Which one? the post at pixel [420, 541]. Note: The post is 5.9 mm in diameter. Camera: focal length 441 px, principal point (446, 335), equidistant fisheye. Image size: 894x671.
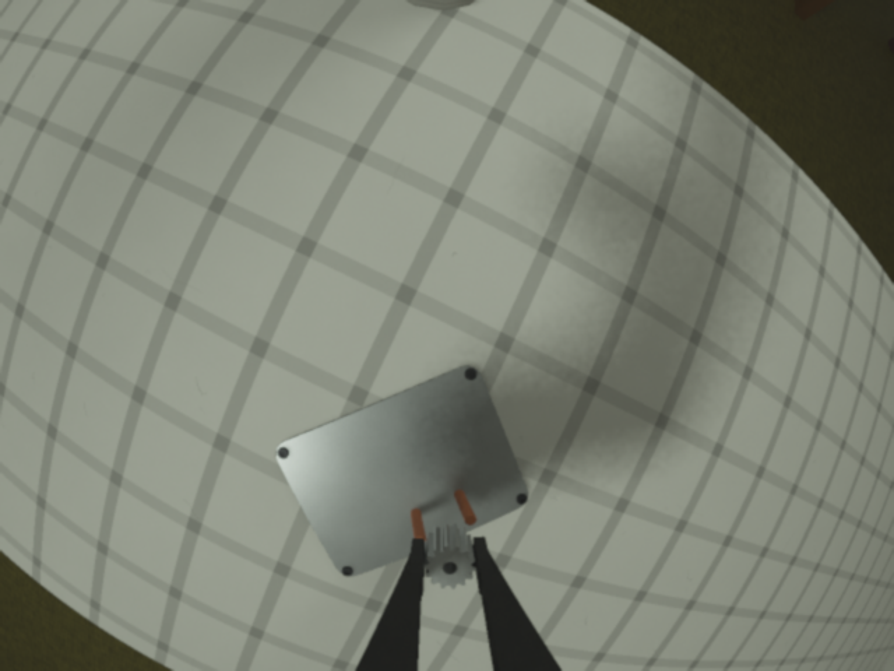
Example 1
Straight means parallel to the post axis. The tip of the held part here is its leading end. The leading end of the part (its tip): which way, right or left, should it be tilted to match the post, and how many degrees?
Left, 6.4°

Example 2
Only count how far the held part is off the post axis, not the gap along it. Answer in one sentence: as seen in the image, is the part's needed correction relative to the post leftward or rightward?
Its needed correction is leftward.

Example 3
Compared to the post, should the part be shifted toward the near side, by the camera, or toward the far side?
Toward the far side, 1.6 mm.

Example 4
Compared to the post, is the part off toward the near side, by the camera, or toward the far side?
Toward the near side, 1.6 mm.

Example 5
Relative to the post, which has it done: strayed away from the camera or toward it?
toward
